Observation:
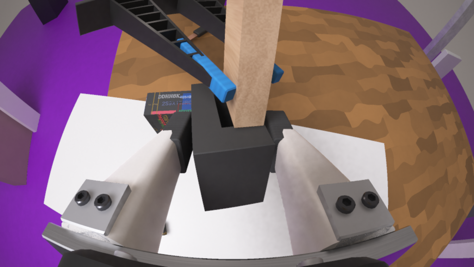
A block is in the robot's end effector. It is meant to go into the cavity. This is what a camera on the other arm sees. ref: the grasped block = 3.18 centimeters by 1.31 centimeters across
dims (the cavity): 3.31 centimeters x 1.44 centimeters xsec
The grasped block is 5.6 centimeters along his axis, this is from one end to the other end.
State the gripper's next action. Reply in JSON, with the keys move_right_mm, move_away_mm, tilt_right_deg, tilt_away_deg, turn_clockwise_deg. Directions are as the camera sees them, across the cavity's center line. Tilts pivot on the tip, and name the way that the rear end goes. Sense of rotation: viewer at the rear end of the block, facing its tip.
{"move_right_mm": -5.0, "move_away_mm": 2.7, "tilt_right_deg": -3, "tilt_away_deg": 2, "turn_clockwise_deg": 0}
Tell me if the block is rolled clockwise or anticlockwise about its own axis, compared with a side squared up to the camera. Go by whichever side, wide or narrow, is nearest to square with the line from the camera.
anticlockwise
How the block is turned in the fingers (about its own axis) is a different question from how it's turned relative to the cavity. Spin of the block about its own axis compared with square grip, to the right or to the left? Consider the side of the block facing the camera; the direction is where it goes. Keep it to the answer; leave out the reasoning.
left
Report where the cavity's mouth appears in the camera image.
(230, 107)
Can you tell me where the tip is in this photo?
(240, 108)
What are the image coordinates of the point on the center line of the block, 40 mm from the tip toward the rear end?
(247, 26)
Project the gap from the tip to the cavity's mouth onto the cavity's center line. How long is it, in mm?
1.0 mm
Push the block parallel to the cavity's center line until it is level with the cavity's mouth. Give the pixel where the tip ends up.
(240, 110)
